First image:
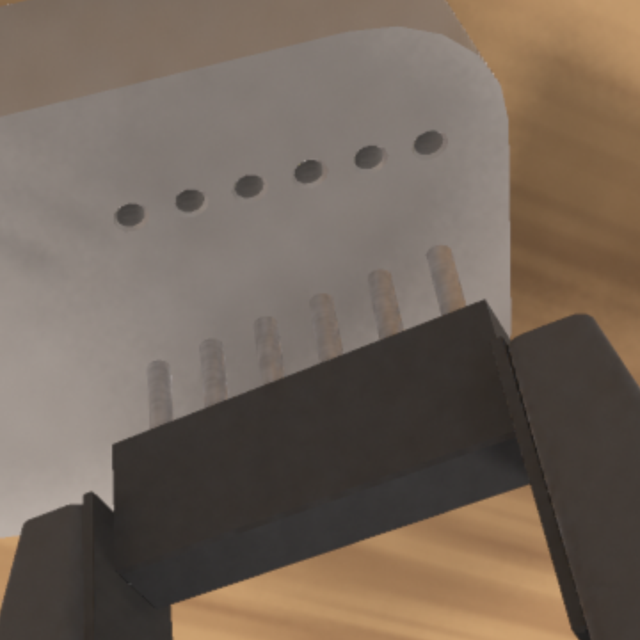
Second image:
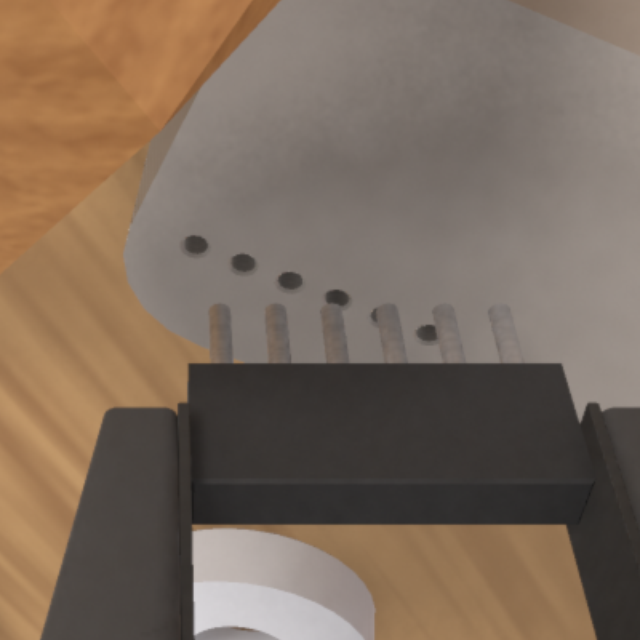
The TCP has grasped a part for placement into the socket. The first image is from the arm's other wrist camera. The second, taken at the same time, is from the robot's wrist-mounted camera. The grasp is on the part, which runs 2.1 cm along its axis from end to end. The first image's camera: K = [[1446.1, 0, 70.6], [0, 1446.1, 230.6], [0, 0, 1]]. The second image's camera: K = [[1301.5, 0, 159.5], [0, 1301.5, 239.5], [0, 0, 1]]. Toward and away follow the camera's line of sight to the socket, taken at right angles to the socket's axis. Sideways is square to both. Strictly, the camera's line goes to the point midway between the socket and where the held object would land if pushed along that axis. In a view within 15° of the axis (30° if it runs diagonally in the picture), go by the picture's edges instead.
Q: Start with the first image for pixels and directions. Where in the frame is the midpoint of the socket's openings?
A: (280, 181)

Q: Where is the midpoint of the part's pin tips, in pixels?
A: (293, 313)

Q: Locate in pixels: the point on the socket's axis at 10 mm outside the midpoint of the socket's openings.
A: (310, 258)

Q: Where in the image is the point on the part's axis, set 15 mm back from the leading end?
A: (315, 459)

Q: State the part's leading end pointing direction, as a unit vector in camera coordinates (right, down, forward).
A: [0.00, -0.68, 0.73]

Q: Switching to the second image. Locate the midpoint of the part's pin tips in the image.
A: (359, 311)

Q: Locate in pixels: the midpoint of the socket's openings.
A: (313, 291)

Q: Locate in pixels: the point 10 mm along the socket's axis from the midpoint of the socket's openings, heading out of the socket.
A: (307, 366)

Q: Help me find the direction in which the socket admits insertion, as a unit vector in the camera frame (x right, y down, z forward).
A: [0.14, -0.67, 0.73]

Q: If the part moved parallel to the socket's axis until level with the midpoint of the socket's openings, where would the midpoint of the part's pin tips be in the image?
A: (361, 250)

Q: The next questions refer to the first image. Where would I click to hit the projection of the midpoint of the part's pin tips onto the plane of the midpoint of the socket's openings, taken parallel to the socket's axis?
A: (270, 250)

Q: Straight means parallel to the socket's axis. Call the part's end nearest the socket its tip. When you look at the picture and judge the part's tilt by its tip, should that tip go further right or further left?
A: The tip should go further left.

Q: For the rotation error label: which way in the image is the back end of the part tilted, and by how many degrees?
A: Left, 8.1°

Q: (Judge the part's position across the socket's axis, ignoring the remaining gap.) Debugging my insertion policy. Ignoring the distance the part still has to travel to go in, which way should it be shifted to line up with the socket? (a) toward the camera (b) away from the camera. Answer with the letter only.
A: a

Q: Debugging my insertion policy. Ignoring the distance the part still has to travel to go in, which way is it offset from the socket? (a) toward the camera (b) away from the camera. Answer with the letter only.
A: b

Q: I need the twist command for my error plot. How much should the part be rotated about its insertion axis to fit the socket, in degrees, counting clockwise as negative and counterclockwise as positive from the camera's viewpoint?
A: -20.6°
